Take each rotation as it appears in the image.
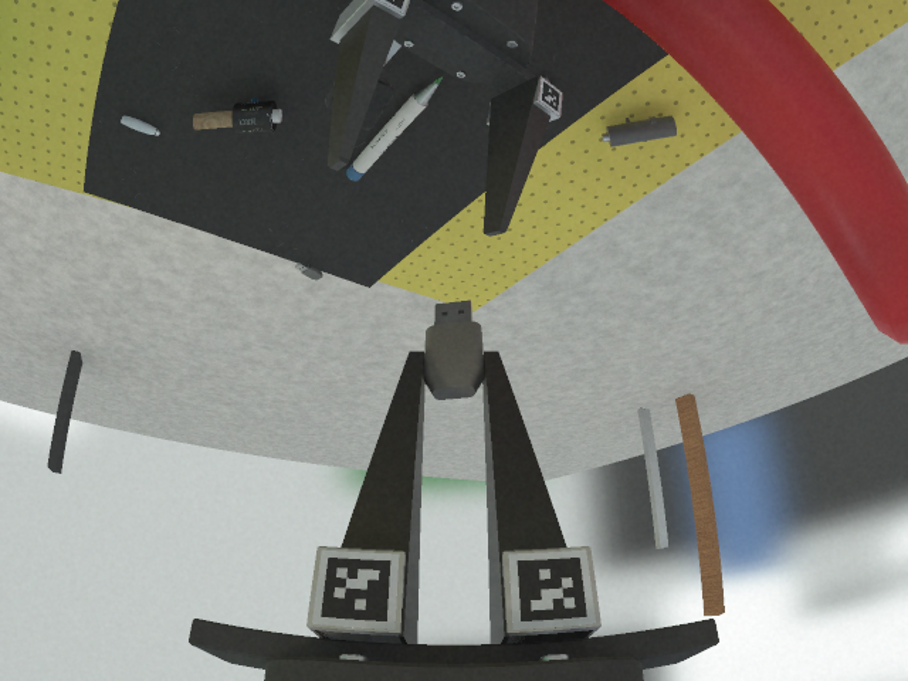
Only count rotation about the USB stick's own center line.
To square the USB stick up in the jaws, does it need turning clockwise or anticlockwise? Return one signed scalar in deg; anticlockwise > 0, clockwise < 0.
-8
